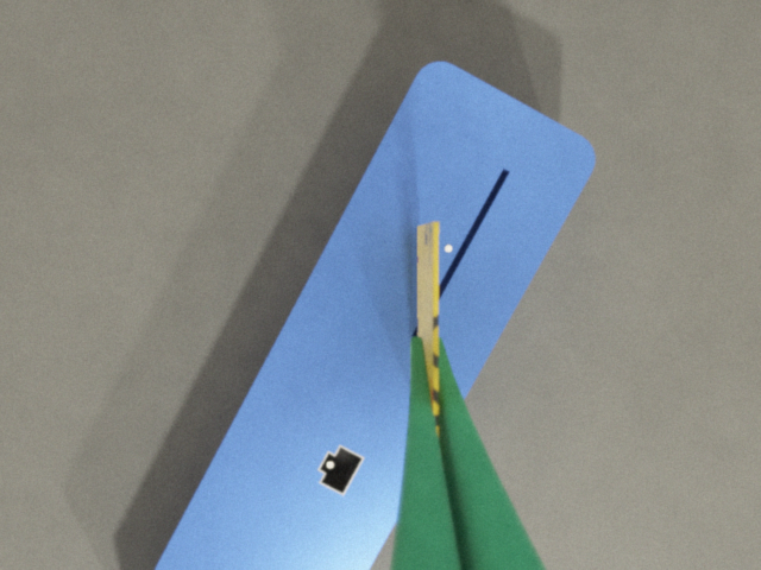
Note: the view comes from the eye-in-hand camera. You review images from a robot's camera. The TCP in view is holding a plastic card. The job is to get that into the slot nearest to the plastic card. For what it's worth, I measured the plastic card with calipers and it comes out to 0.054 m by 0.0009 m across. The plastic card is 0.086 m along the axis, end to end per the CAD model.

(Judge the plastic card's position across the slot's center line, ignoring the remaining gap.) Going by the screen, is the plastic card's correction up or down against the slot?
The correction is up on the screen.

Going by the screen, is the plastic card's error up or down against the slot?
The error is down on the screen.

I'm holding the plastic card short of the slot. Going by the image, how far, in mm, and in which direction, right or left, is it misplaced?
12 mm, left

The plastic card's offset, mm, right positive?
-12 mm

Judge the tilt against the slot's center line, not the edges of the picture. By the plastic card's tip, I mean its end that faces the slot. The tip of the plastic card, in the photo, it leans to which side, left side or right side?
right

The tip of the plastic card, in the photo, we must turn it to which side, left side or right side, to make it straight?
left

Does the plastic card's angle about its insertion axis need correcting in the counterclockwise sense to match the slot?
No.

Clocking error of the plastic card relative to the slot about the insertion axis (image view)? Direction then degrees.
CCW 28 deg
